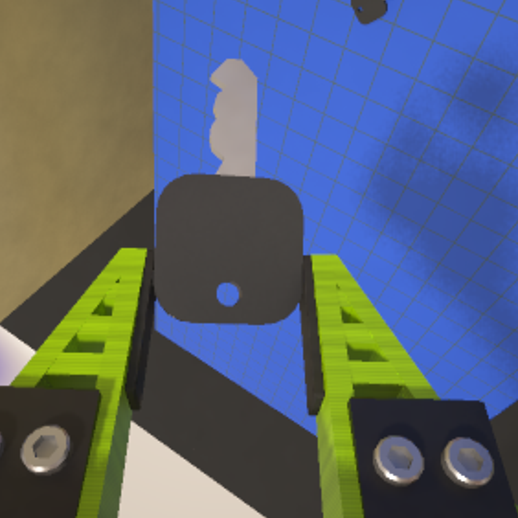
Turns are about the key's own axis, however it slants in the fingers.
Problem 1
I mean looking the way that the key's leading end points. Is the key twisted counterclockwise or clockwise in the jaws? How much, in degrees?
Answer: 6.6° clockwise
